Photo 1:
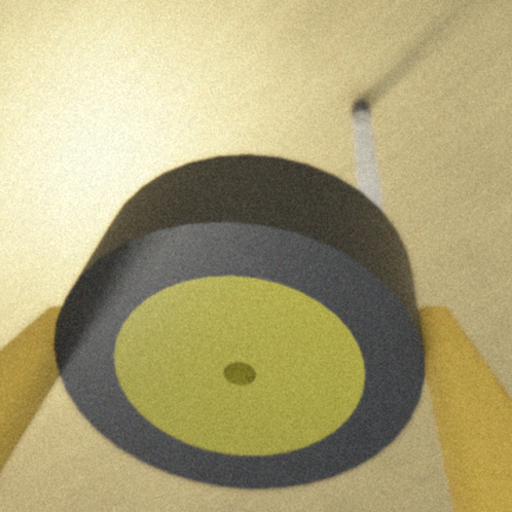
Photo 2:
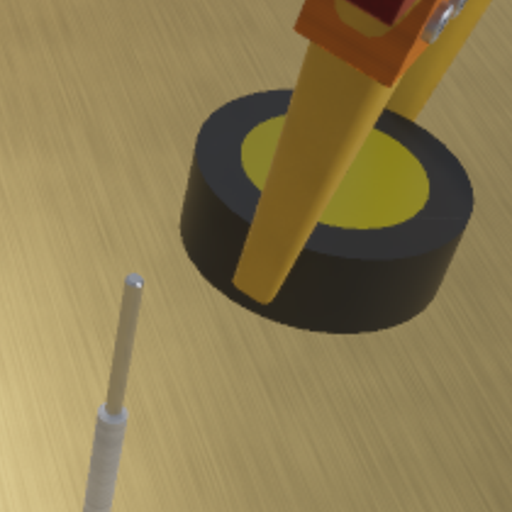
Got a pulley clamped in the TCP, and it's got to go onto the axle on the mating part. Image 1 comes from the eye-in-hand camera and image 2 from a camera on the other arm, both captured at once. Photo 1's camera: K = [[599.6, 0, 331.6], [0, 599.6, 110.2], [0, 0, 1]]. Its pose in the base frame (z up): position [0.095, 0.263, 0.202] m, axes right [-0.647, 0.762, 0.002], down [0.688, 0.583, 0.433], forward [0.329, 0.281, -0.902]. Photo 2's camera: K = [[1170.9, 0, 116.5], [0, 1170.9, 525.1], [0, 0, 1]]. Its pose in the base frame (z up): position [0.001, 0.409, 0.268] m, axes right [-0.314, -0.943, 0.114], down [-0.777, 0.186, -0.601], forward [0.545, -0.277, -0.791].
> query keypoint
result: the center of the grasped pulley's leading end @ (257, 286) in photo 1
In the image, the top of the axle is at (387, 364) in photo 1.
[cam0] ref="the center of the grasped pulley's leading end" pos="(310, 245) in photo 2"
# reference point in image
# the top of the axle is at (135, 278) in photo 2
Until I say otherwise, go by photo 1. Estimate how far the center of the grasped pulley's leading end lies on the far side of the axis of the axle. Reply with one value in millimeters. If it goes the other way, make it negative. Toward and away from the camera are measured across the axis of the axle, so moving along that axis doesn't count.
-25.3
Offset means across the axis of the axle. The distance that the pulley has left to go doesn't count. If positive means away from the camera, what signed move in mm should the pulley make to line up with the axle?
+25.3 mm
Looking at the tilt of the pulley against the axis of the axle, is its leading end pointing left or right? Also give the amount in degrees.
right, 2 degrees
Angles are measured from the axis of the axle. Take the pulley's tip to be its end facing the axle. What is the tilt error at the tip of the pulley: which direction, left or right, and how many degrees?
Right, 2°
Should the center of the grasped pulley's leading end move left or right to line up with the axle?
right
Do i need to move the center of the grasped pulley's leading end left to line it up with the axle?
no
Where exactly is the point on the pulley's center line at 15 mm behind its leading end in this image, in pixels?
(242, 358)
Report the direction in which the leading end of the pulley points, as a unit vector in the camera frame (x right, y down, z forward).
[0.03, -0.43, 0.90]
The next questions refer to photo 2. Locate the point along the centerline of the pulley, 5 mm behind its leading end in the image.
(317, 224)
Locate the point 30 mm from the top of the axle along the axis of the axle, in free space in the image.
(156, 145)
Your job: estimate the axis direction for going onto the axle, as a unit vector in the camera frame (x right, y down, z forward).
[-0.11, 0.60, 0.79]
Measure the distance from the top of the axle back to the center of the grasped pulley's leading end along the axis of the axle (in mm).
6.2 mm
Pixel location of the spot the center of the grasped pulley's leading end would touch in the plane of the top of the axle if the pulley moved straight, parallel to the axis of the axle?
(302, 270)
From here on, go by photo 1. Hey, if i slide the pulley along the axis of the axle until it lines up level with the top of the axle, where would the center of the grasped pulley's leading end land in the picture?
(261, 262)
